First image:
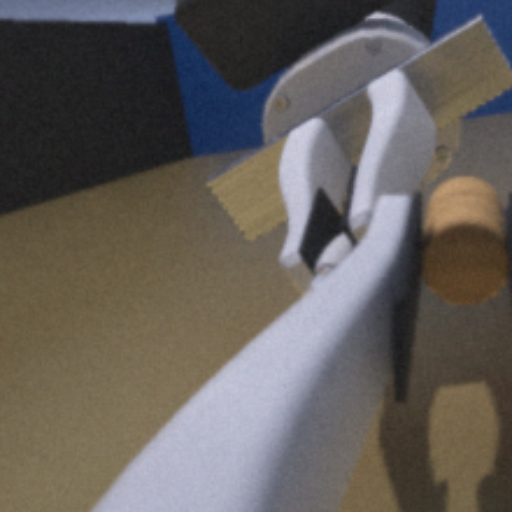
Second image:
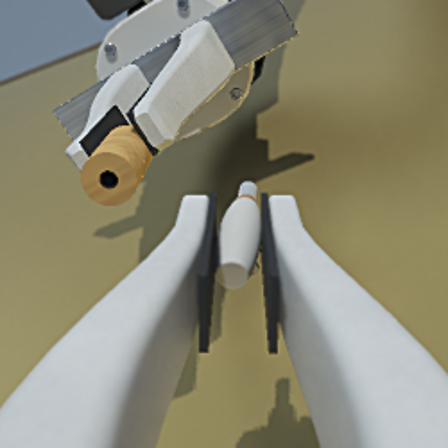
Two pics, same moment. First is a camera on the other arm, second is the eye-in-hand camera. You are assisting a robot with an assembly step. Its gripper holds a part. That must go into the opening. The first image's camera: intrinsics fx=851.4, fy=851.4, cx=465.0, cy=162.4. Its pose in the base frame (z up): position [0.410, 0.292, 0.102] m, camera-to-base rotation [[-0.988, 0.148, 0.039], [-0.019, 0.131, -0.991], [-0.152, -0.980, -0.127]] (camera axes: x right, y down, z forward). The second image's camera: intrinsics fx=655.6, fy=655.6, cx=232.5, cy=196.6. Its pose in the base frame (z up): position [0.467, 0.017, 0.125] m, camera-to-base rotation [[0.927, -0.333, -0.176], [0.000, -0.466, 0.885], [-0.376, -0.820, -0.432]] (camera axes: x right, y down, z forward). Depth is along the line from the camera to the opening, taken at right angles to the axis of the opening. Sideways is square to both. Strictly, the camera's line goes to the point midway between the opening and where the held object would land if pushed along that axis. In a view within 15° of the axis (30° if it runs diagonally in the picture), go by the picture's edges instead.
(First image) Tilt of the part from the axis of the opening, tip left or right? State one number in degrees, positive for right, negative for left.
-7

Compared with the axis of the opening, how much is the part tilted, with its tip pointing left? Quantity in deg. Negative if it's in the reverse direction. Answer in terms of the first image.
+7

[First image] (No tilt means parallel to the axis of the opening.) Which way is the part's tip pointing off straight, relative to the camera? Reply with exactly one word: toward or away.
toward

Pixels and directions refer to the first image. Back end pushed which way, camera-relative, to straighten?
Toward the camera.

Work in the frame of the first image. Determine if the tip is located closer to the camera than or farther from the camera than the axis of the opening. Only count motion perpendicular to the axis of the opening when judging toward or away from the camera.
farther

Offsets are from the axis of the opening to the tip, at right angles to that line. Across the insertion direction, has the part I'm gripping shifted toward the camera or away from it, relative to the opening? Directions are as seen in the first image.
It has shifted away from the camera.

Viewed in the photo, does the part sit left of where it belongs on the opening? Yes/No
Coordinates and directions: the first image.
Yes

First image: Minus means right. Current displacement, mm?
22.1 mm
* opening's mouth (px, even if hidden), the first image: [465, 212]
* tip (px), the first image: [315, 294]
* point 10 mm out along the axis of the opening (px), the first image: [465, 195]
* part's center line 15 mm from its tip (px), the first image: [336, 268]
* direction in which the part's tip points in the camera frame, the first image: [-0.11, 0.19, -0.98]
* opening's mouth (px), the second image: [108, 179]
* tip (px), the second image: [248, 189]
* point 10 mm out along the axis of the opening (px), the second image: [98, 195]
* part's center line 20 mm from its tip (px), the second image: [239, 235]
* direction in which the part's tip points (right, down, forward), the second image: [0.11, -0.45, 0.88]
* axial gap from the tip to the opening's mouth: 3.5 mm
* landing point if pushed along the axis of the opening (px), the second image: [249, 183]
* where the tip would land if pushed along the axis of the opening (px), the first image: [312, 302]

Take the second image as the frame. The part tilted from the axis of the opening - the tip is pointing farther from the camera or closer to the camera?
closer
